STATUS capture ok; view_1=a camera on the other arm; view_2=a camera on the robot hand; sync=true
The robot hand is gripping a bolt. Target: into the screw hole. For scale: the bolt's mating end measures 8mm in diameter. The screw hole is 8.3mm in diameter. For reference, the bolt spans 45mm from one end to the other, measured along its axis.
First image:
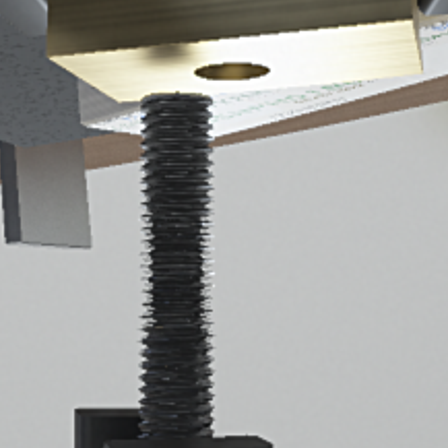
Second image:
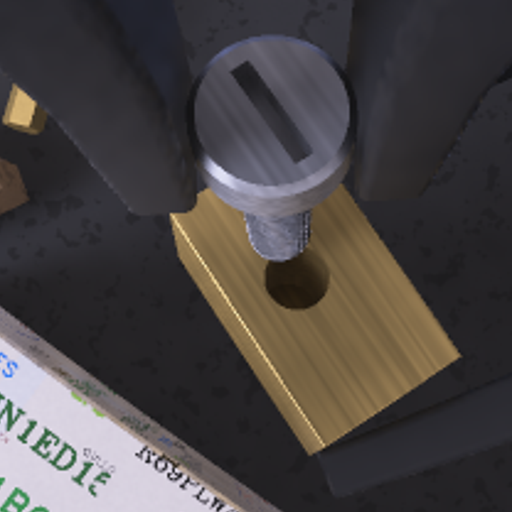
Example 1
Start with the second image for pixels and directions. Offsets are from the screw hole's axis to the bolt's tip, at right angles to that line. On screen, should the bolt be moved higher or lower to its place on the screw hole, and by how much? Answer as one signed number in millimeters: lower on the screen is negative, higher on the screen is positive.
-5.5 mm

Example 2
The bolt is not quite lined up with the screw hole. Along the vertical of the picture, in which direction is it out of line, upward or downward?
Upward

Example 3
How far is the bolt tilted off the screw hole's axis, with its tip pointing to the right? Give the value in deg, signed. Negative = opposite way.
3

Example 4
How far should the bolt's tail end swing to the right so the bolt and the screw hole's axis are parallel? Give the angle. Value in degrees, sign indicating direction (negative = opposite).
3

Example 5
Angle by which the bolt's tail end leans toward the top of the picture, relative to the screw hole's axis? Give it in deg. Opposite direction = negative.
0

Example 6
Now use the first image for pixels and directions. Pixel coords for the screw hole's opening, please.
(232, 72)

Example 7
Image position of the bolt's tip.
(176, 97)

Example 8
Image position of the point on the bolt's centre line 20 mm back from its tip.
(176, 288)

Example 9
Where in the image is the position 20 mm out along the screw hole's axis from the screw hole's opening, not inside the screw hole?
(237, 261)

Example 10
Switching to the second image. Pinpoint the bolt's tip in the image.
(279, 231)

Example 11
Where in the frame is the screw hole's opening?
(297, 277)

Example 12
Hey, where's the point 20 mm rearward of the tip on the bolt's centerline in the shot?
(276, 188)

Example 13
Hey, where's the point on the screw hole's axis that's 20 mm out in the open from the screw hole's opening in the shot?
(306, 242)

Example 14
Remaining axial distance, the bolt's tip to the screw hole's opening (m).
0.0025 m

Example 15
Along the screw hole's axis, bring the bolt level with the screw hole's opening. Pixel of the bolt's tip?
(278, 235)

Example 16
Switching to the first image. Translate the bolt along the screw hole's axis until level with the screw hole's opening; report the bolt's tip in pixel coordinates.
(176, 74)

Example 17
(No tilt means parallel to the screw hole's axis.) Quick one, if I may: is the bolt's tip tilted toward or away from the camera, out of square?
Toward

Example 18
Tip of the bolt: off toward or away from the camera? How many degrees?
Toward, 3°
